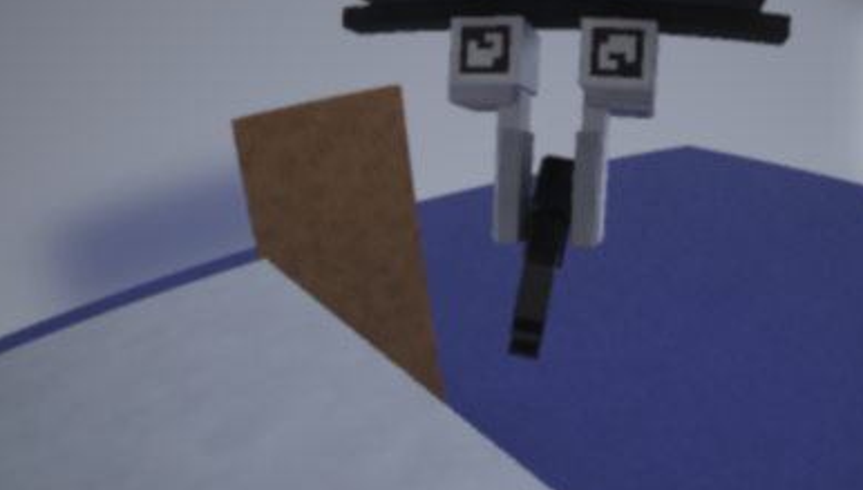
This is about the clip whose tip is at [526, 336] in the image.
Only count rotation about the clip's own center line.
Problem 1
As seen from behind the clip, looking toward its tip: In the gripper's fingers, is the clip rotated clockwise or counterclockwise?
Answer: Counterclockwise

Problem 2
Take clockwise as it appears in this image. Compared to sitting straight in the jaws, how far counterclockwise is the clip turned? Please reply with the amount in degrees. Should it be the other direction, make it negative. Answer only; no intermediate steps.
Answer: -11
